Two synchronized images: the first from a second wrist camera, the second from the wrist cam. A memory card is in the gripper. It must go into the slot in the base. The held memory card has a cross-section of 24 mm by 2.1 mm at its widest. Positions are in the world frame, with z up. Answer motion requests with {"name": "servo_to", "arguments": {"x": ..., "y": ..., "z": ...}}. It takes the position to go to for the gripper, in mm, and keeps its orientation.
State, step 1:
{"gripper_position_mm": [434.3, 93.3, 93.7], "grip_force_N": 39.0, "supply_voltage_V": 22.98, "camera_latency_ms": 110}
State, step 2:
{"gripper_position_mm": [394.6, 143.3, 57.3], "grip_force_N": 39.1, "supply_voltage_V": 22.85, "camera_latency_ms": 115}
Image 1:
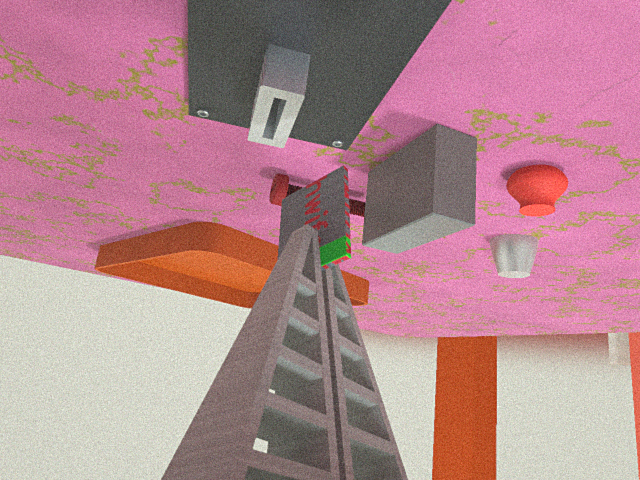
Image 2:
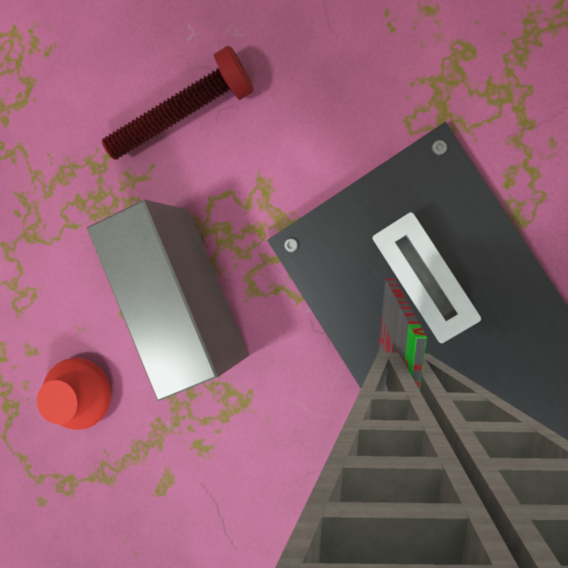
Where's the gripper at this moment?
[394.6, 143.3, 57.3]

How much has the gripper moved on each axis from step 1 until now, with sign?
[-39.7, 50.0, -36.4]

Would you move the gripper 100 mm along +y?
{"name": "servo_to", "arguments": {"x": 394.6, "y": 243.3, "z": 57.3}}

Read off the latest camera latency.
115 ms

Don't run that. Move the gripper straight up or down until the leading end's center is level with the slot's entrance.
{"name": "servo_to", "arguments": {"x": 394.6, "y": 143.3, "z": 37.2}}
